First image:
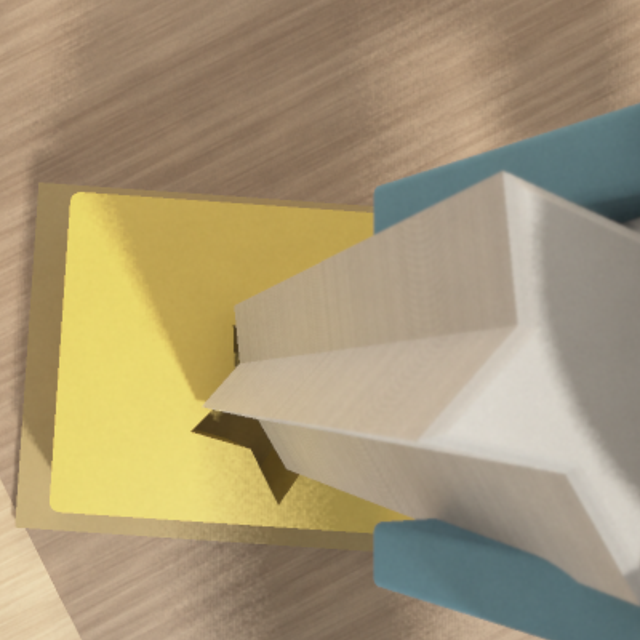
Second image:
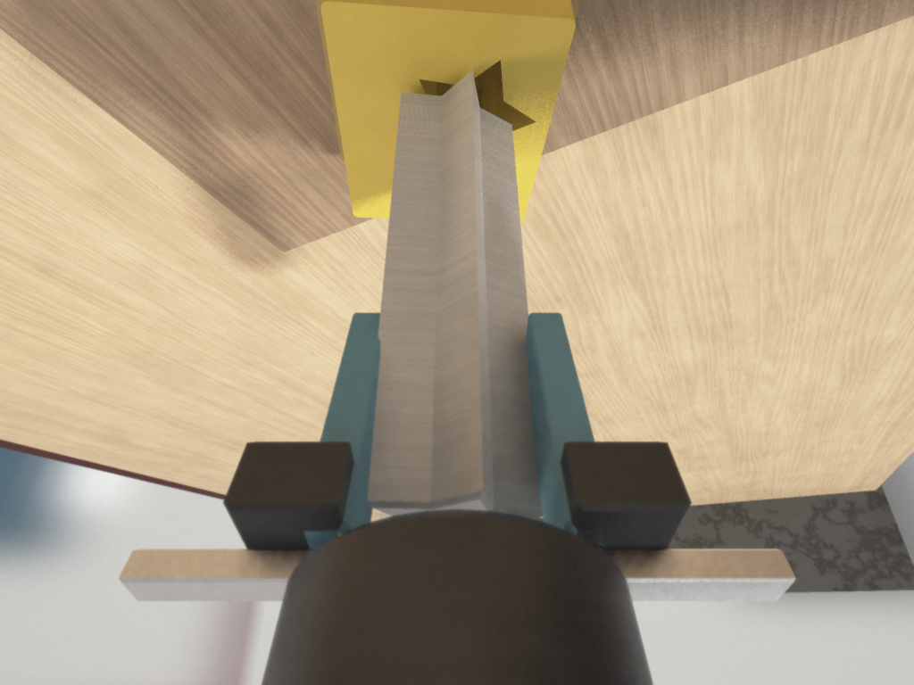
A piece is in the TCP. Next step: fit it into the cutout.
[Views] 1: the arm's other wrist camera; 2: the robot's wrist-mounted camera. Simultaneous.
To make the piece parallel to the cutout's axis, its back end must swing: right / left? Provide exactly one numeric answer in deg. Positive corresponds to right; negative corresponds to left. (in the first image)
-2
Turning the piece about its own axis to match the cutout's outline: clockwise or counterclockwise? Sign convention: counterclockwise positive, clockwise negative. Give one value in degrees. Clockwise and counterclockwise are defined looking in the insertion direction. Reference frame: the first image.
-4
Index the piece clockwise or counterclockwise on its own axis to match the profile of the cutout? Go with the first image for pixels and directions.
clockwise
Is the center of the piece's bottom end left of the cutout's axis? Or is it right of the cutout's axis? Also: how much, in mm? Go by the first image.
0 mm
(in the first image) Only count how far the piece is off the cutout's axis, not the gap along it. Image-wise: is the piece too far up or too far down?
Too far up
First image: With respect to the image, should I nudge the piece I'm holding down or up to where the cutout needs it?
down
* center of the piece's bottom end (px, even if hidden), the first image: (285,378)
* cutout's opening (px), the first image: (285,407)
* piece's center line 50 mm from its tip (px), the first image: (345,376)
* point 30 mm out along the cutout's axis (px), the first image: (312,411)
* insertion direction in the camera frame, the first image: [-0.01, 0.00, 1.00]
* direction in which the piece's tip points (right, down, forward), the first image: [-0.05, 0.00, 1.00]
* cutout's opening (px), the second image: (471,118)
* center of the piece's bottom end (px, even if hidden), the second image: (452,122)
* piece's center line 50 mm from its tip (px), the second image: (451,221)
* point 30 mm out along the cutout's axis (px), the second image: (472,175)
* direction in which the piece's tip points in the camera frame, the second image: [0.00, -0.86, 0.52]
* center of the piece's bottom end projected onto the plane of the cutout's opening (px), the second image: (452,118)
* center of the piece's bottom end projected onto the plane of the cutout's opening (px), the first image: (283,379)
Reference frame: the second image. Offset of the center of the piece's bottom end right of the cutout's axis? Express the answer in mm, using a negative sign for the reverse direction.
-7
